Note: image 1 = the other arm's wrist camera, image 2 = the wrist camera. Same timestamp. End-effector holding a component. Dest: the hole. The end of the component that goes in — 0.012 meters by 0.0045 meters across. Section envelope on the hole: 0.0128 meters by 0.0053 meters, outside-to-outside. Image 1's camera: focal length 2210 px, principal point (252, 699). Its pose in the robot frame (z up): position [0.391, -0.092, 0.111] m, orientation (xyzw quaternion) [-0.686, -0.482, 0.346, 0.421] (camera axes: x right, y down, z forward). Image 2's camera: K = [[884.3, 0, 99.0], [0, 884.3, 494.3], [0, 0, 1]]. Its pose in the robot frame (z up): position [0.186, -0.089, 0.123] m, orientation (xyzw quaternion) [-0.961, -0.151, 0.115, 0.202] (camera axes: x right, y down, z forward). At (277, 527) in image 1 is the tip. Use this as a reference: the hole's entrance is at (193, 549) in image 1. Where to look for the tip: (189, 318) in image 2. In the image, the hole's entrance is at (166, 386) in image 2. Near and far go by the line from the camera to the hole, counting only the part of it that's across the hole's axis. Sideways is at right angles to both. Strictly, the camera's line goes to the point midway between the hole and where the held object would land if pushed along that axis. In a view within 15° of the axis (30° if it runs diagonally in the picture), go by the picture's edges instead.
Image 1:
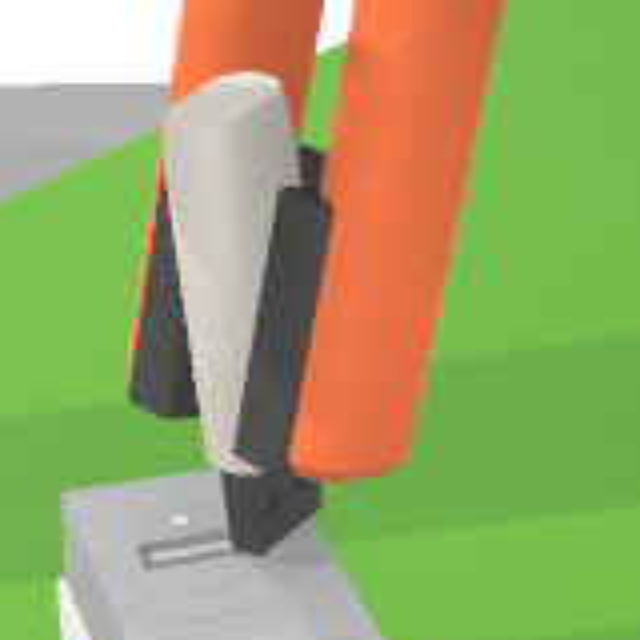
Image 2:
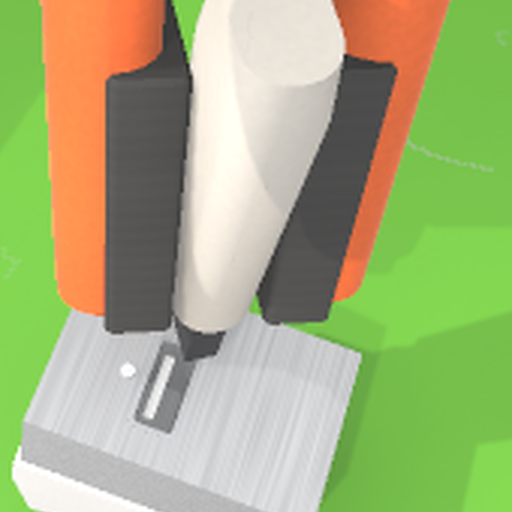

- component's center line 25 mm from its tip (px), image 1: (254, 341)
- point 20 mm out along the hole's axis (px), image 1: (193, 400)
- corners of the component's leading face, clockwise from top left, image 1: (230, 547), (294, 496), (324, 507), (260, 559)
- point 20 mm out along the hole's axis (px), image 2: (199, 303)
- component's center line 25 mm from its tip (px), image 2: (219, 216)
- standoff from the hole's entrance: 0.08 cm
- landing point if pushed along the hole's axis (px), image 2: (188, 321)
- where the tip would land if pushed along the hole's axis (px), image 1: (277, 533)
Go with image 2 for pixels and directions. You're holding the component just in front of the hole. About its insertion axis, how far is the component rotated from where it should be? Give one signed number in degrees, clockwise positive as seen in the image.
-33°
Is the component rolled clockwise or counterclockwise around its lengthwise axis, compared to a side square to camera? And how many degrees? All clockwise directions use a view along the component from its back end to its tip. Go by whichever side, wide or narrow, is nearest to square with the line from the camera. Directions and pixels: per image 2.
29° counterclockwise
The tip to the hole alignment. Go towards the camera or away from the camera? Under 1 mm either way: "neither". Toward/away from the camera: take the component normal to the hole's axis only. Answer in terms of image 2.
towards
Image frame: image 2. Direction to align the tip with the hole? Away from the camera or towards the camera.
towards
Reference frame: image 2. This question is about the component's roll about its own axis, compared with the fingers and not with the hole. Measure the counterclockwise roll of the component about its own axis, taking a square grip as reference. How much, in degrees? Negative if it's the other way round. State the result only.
9
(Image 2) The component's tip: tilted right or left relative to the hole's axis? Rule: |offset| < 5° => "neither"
neither
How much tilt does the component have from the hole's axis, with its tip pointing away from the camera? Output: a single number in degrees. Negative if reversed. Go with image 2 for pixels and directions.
7
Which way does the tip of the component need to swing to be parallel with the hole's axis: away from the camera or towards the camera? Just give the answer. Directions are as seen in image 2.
towards
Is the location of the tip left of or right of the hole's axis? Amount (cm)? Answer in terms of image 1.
0.97 cm right
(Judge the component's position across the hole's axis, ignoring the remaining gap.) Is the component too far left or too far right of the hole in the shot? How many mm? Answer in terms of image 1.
Right, 9.7 mm
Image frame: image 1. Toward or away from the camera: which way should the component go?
Toward the camera
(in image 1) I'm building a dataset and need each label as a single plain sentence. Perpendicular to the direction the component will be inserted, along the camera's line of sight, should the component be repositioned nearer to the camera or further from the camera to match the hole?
It should be repositioned nearer to the camera.
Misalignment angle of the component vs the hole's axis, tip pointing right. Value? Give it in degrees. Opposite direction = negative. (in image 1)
7
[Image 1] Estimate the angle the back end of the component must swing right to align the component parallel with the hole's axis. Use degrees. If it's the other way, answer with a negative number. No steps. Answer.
7
